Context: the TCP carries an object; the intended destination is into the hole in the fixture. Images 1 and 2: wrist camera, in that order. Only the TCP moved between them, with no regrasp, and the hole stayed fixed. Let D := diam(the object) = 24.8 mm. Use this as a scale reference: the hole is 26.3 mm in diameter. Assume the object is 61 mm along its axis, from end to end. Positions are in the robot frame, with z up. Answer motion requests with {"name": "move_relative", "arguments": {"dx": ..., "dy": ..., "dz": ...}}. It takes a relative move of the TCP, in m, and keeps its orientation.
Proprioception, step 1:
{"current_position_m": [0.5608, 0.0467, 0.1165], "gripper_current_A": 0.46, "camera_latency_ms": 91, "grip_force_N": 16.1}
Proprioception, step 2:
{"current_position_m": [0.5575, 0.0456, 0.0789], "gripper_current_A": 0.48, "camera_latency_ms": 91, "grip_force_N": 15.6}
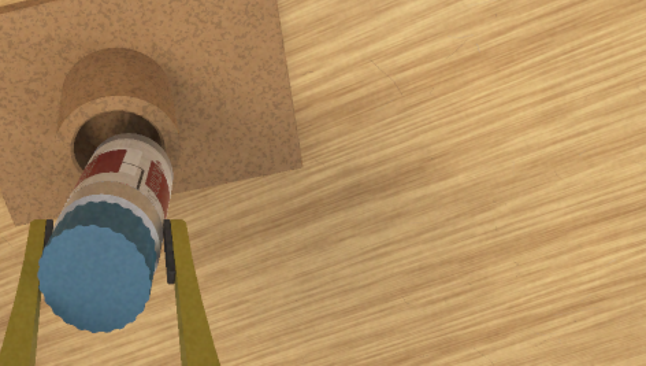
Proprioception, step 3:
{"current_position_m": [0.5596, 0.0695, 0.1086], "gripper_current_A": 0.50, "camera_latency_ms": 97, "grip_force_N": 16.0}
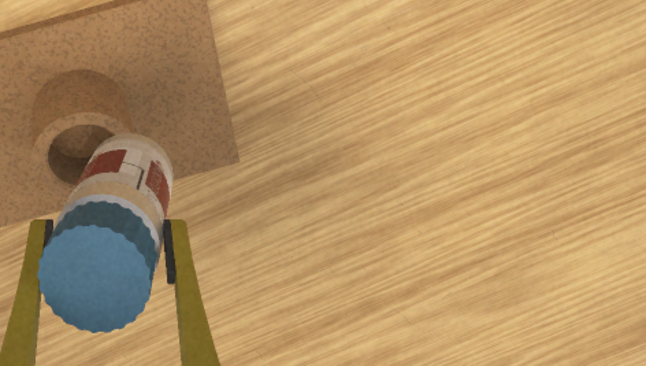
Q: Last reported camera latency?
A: 97 ms

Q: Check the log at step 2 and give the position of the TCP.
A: [0.5575, 0.0456, 0.0789]

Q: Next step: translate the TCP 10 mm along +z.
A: {"name": "move_relative", "arguments": {"dx": 0.0000, "dy": 0.0000, "dz": 0.0100}}
